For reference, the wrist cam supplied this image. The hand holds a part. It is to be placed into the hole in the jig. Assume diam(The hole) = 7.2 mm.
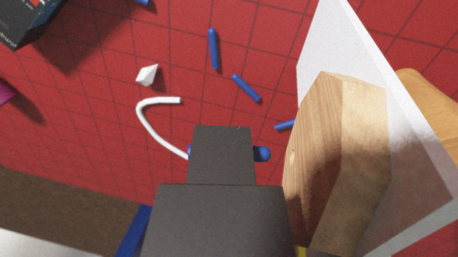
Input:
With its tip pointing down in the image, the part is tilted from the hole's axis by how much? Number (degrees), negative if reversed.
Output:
-11
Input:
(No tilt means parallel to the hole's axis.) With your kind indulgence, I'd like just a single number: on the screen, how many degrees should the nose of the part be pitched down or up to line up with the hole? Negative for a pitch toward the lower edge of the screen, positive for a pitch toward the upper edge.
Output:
-11°
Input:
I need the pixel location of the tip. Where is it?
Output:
(270, 154)
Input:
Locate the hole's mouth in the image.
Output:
(292, 157)
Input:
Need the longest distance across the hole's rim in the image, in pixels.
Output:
17 px
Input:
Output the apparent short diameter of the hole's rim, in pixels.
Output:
4 px
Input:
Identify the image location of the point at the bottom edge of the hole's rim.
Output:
(290, 166)
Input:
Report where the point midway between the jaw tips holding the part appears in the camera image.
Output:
(222, 142)
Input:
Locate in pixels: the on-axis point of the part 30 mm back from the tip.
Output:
(198, 152)
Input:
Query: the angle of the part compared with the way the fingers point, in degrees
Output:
90°
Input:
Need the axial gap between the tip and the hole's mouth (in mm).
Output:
8.9 mm
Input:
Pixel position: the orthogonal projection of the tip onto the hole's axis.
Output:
(270, 153)
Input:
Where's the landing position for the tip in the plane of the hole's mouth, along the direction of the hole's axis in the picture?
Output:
(292, 158)
